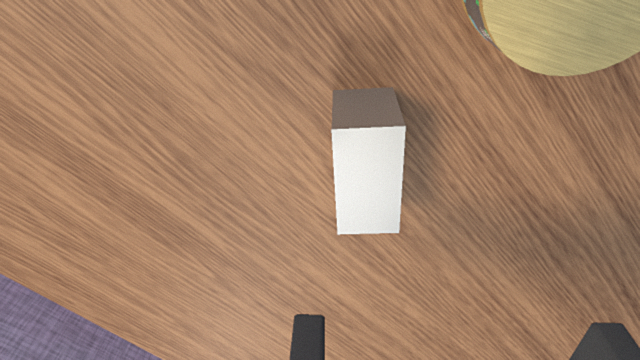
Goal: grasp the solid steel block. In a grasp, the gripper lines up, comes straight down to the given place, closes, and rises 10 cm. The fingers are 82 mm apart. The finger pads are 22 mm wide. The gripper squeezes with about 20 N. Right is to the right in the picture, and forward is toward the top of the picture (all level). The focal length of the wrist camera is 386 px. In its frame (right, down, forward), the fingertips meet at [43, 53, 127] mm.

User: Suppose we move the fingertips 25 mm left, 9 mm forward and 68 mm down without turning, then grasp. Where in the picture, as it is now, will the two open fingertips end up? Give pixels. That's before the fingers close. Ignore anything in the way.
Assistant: [276, 193] and [452, 196]

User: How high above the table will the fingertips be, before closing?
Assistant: 57 mm

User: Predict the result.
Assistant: The fingers miss it, and close on air.

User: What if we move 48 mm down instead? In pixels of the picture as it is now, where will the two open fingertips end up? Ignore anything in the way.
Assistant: [328, 238] and [519, 242]
